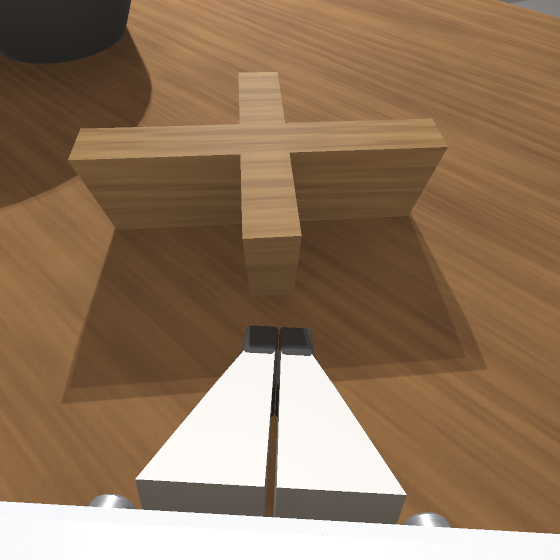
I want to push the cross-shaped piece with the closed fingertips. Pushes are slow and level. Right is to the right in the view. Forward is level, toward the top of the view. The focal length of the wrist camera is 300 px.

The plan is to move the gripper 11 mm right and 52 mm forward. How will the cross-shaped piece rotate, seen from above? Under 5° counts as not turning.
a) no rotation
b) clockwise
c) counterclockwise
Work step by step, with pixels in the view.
The push goes from (278, 341) to (307, 208).
In the view, it goes mostly up.
The center of mass is at (264, 177). Projected to the push's height, it's at (265, 190).
The push's line passes right of the center of mass.
Pushing up, right of the center of mass, turns it counterclockwise.
Answer: c

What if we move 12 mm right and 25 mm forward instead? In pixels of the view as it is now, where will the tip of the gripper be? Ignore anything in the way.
(314, 269)
